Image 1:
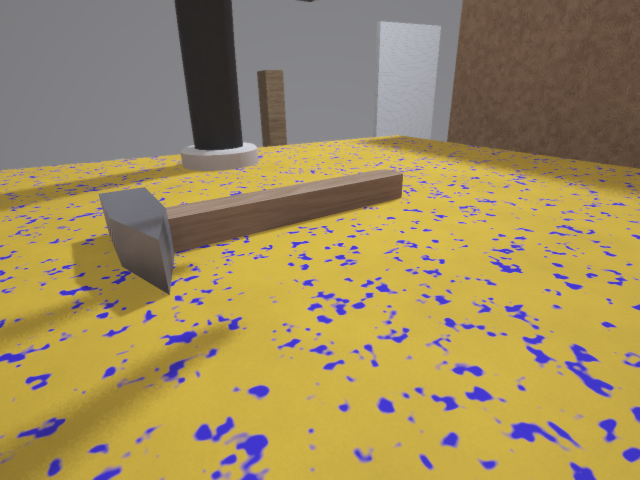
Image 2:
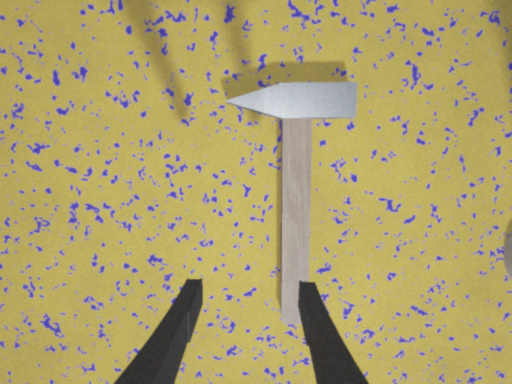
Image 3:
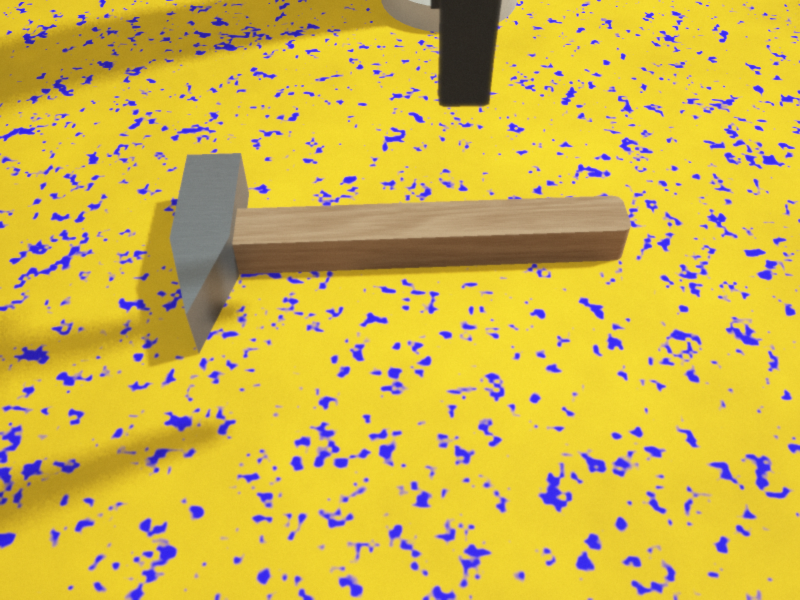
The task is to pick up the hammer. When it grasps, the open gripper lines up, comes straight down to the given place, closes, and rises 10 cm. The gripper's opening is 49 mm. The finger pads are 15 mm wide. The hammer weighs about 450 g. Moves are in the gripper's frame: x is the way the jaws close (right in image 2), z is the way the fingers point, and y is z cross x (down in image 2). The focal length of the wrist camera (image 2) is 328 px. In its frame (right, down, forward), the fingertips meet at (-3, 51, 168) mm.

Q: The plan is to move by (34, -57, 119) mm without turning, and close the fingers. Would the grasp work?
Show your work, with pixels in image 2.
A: Open fingertips: (267, 161) and (325, 162)
Their height above the table: 7 mm
Way in: clear.
The fingers overlap it by 13 mm from their tips.
Width at the pads: 23 mm
Once gripped, the pads press on it head-on.
Weight: about 450 g
Center of mass: (300, 115), 38 mm horizontally from the middle of where it's gripped
The pads can hold that.
Answer: Yes.

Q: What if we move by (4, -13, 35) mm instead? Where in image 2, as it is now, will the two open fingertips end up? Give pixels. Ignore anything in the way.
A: (219, 244) and (299, 246)

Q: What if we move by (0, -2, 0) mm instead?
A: (202, 287) and (298, 290)

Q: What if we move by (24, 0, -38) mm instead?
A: (246, 338) and (370, 341)

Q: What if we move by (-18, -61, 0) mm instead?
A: (163, 172) and (265, 175)
